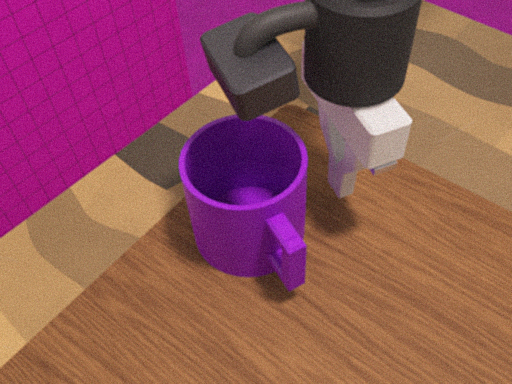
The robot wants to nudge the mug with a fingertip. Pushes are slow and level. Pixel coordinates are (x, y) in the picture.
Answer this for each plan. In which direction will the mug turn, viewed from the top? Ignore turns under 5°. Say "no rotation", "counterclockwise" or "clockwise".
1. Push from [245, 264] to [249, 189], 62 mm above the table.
no rotation
